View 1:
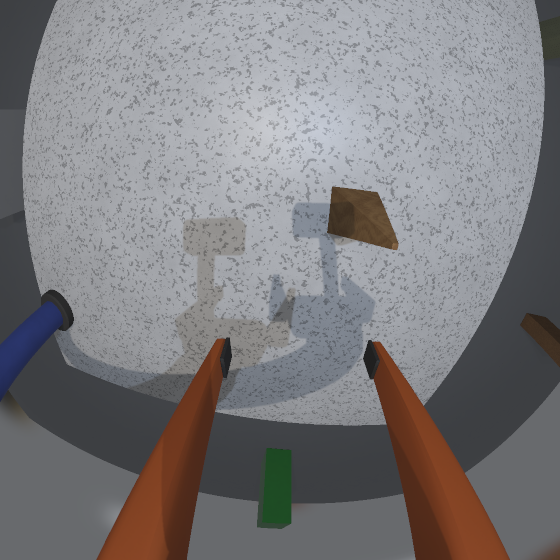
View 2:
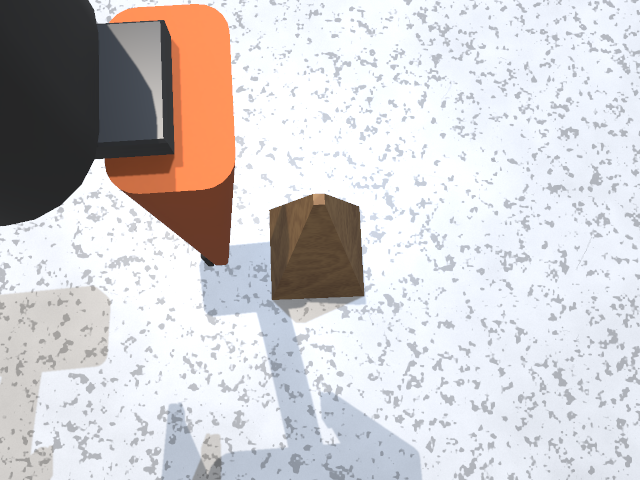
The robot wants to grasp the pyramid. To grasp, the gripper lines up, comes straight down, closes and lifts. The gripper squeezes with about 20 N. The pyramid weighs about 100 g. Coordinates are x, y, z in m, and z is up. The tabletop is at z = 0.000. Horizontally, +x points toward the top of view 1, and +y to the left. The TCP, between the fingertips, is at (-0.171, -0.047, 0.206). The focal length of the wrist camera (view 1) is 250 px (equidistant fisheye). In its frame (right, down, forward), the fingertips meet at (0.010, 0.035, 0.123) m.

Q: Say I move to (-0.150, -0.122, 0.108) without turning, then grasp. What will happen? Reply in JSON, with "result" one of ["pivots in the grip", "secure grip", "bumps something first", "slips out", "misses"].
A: {"result": "secure grip"}

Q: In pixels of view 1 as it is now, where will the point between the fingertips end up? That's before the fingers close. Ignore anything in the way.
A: (381, 249)

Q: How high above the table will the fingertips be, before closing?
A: 0.108 m

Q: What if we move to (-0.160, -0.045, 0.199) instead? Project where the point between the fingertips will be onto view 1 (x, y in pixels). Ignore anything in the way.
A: (294, 325)

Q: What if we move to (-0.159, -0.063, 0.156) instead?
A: (320, 283)

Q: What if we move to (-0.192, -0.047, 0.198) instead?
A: (297, 366)

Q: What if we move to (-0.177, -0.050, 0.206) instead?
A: (303, 357)

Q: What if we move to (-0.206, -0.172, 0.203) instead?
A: (465, 370)

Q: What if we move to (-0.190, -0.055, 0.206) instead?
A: (312, 373)

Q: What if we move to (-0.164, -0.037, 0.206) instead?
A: (279, 339)
